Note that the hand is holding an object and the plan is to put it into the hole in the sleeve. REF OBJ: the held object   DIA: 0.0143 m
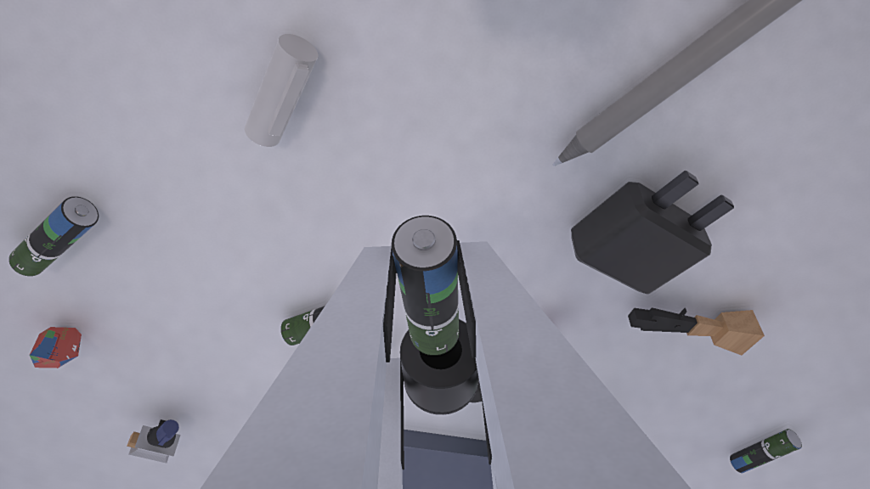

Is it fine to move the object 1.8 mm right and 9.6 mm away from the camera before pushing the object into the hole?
Not yet. Swing the object's back end 6° away from the camera, pivoting on its tip. Then make that move, and guide it straight in.
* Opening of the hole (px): (440, 349)
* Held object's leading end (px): (434, 332)
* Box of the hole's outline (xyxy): [419, 330, 462, 369]
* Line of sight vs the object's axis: 23°
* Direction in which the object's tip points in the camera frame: [0.04, 0.52, 0.85]
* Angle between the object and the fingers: 53°
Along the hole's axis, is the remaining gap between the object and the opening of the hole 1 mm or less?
No
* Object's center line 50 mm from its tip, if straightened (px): (430, 222)
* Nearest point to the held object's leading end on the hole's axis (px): (439, 303)
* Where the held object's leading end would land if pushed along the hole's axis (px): (436, 375)
